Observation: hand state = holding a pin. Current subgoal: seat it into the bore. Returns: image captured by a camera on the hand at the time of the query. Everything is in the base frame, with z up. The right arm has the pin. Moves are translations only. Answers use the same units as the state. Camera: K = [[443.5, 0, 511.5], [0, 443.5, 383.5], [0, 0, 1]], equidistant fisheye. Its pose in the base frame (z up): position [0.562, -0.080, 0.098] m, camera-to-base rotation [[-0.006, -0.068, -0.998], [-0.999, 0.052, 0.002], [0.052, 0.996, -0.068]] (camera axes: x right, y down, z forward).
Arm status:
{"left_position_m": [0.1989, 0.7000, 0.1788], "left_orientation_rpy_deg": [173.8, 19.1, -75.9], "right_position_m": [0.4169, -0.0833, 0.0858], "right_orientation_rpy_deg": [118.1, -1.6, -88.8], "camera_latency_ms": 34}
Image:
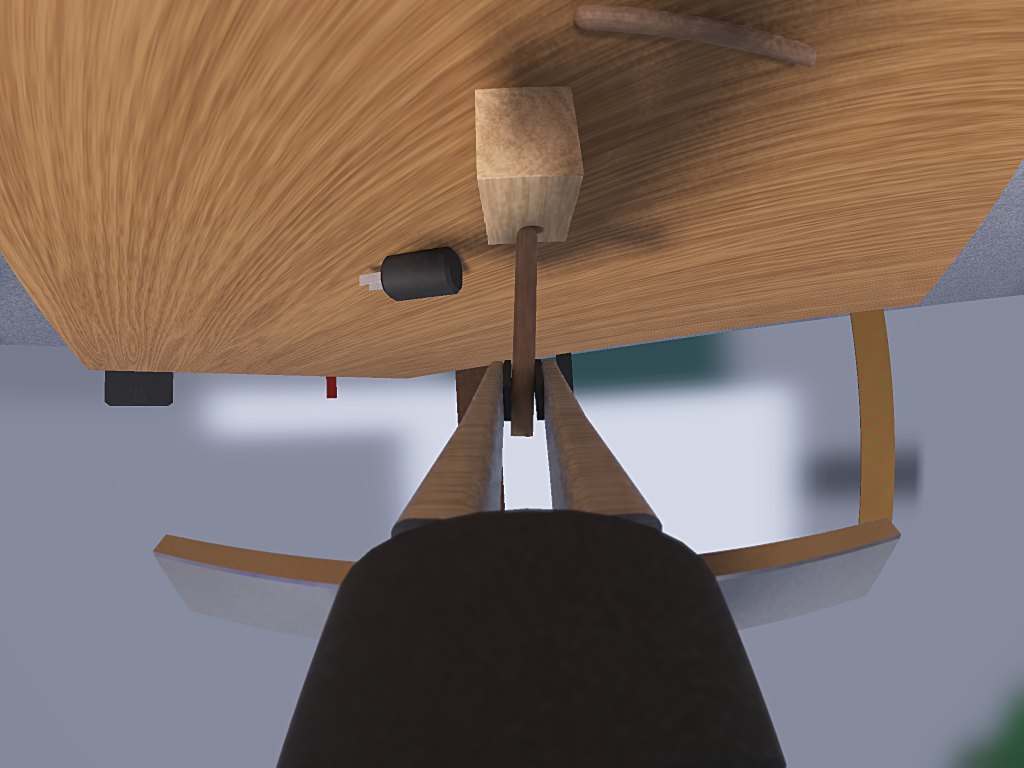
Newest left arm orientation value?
[173.8, 19.1, -75.9]
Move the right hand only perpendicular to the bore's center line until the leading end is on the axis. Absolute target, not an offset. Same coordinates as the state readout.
[0.4105, -0.0851, 0.0858]
